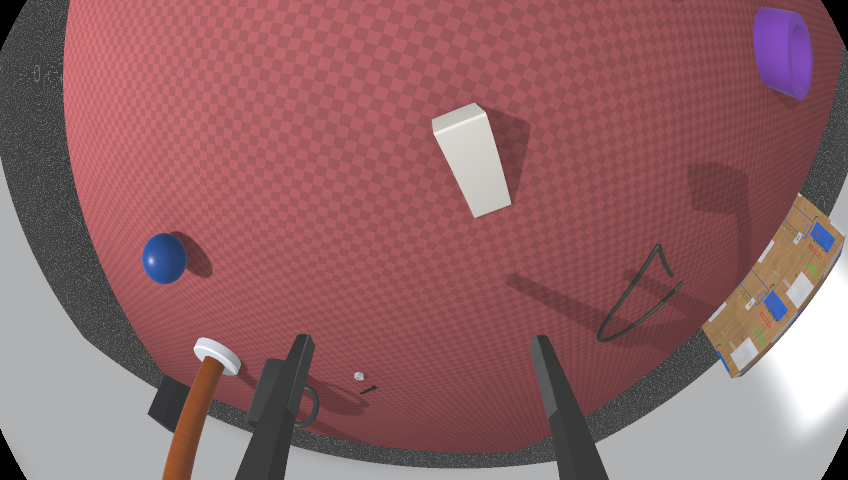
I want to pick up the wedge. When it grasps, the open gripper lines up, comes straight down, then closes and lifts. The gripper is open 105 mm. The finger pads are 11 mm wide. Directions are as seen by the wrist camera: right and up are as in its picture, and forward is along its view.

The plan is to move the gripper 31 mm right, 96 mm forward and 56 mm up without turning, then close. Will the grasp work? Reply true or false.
false

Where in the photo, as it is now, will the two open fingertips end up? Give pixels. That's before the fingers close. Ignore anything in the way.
[394, 229] and [526, 230]

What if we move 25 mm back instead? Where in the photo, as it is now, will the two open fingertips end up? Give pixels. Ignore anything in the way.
[290, 359] and [553, 360]

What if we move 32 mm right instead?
[378, 344] and [588, 334]
